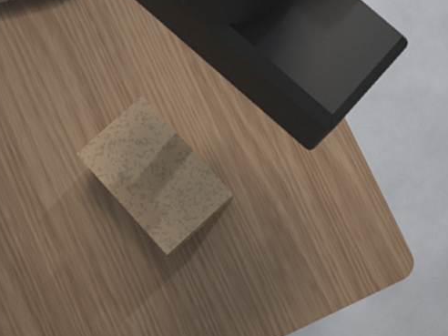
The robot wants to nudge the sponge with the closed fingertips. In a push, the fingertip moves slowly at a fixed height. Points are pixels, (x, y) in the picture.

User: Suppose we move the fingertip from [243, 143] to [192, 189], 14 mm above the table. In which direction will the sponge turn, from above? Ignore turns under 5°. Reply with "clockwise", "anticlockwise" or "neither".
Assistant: clockwise
